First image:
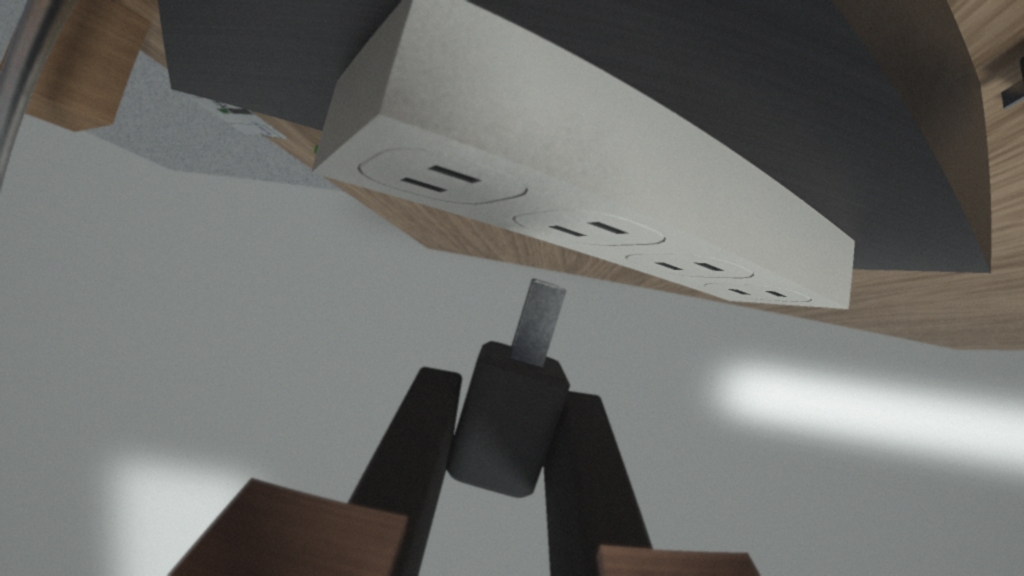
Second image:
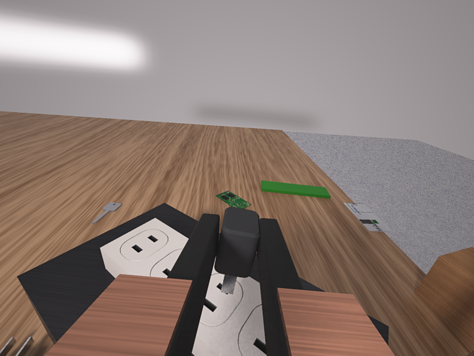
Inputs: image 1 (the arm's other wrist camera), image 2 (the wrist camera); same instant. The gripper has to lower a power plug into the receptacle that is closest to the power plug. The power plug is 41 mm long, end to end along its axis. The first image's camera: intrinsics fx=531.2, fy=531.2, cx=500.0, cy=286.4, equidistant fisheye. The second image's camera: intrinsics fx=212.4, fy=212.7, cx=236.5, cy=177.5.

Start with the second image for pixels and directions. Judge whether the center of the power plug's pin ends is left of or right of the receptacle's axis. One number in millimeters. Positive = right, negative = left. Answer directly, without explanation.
5.7
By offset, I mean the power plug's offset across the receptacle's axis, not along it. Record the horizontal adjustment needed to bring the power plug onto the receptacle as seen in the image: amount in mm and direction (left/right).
5.7 mm left
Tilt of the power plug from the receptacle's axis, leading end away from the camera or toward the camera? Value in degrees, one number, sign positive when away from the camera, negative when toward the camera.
-6
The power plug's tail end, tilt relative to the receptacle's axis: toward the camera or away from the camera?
Away
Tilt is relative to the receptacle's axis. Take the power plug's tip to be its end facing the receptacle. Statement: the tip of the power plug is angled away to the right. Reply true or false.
false
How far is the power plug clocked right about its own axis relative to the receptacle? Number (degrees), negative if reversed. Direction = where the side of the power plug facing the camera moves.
31
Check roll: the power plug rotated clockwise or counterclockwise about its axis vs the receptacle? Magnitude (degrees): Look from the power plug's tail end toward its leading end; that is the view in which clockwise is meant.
Counterclockwise, 31°
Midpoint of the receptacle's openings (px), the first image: (586, 229)
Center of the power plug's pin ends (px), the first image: (548, 283)
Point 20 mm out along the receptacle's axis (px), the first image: (569, 328)
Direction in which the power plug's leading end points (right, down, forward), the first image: [0.29, -0.96, -0.04]
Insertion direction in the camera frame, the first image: [0.19, -0.98, 0.07]
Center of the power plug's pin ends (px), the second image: (227, 282)
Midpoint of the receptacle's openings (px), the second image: (216, 296)
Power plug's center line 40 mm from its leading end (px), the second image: (242, 220)
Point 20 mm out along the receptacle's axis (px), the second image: (218, 271)
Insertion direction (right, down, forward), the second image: [-0.08, 0.90, 0.44]
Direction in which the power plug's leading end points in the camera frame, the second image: [-0.19, 0.92, 0.33]
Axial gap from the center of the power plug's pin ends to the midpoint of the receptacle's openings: 12.1 mm
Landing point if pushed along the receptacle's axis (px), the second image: (226, 297)
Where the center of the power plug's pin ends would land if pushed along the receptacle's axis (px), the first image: (558, 224)
